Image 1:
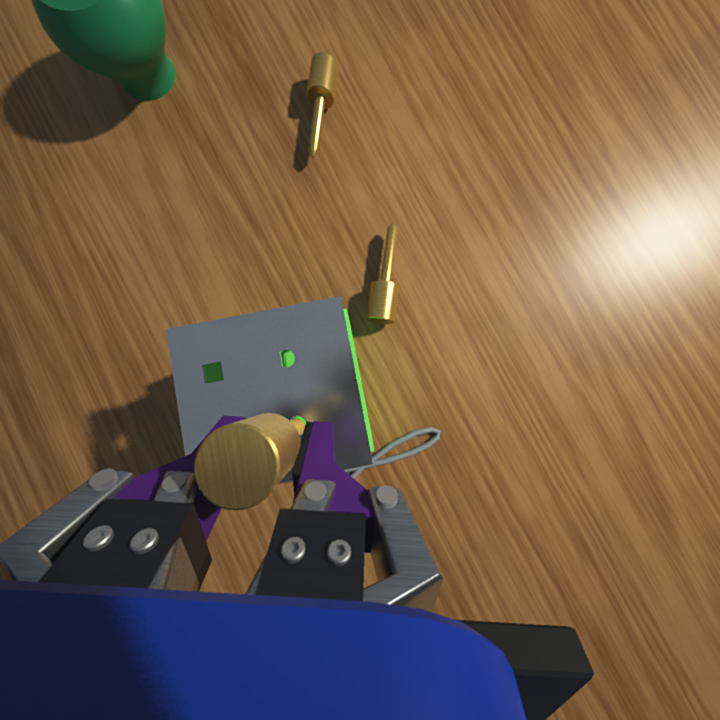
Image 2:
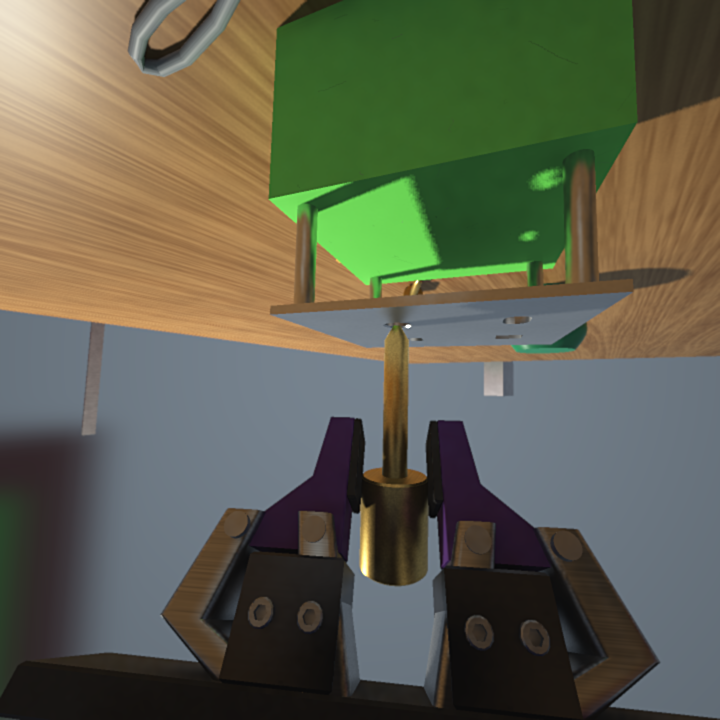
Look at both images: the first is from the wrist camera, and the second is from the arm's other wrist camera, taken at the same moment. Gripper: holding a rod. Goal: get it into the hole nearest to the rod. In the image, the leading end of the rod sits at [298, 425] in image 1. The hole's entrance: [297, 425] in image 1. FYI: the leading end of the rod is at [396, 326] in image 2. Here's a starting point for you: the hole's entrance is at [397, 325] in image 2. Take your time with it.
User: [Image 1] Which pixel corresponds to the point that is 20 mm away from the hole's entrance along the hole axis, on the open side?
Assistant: [284, 434]

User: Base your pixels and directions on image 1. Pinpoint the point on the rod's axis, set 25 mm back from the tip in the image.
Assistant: [281, 437]

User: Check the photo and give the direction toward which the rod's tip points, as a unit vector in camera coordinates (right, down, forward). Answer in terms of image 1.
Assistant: [-0.01, 0.07, 1.00]

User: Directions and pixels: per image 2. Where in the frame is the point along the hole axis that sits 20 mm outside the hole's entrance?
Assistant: [396, 403]

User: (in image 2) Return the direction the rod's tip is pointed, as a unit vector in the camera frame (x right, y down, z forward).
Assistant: [0.02, -1.00, 0.08]

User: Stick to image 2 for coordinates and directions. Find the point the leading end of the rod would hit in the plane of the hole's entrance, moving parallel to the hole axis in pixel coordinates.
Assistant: [396, 325]

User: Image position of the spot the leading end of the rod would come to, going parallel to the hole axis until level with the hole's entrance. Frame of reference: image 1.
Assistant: [298, 425]

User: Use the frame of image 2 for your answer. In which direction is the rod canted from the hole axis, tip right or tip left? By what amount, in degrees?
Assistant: 0 deg
